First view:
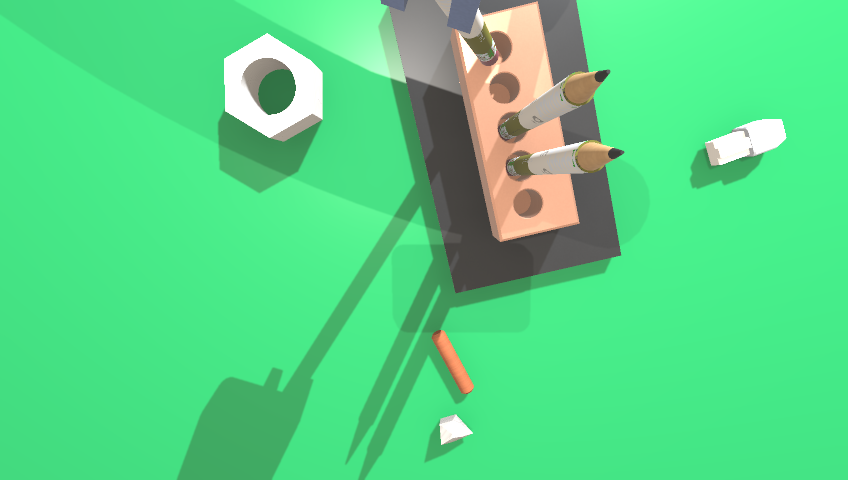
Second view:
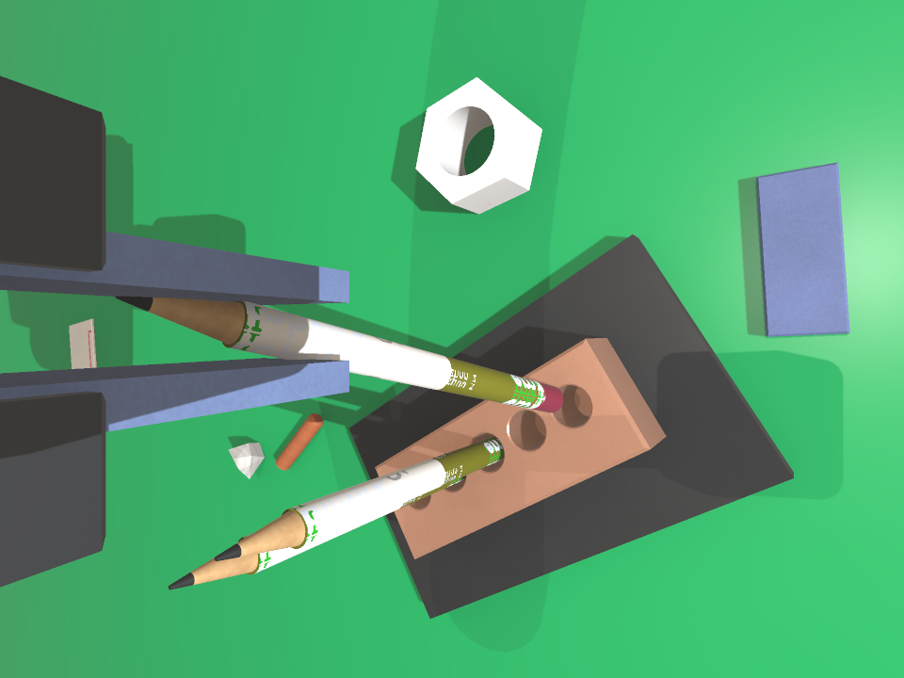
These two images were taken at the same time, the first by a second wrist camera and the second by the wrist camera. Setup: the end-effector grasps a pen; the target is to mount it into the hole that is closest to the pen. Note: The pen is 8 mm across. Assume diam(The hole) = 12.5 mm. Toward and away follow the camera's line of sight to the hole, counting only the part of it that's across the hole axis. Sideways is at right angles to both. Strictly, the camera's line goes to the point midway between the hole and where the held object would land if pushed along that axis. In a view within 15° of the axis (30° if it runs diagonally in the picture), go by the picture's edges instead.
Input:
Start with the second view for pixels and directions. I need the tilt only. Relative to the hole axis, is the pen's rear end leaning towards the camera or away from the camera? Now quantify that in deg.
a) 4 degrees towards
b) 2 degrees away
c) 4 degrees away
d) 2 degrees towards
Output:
c
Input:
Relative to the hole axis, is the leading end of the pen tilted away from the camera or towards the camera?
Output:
Towards
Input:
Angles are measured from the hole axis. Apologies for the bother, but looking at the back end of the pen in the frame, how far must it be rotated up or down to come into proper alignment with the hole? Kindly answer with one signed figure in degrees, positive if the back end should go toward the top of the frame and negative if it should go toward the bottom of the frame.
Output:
-15°
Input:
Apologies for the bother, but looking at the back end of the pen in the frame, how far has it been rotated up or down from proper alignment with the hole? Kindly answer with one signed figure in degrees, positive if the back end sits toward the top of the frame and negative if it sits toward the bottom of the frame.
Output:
+15°
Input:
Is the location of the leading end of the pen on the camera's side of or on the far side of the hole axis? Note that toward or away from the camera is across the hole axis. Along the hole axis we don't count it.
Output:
Far side
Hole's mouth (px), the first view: (496, 47)
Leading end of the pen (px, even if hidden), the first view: (489, 56)
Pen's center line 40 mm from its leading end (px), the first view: (475, 33)
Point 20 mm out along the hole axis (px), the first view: (505, 31)
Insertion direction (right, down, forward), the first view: [0.00, -0.14, 0.99]
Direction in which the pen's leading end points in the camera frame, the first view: [0.25, -0.21, 0.94]
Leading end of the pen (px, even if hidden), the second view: (553, 399)
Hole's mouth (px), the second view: (570, 406)
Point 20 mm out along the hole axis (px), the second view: (544, 415)
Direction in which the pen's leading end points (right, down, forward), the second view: [0.65, 0.21, 0.73]
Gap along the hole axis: 1.9 mm
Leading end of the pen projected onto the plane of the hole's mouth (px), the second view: (555, 399)
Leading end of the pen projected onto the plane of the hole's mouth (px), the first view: (488, 57)
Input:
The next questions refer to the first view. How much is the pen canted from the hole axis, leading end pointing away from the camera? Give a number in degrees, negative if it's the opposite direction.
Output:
11
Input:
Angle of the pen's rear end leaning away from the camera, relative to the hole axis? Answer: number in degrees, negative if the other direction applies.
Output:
-11
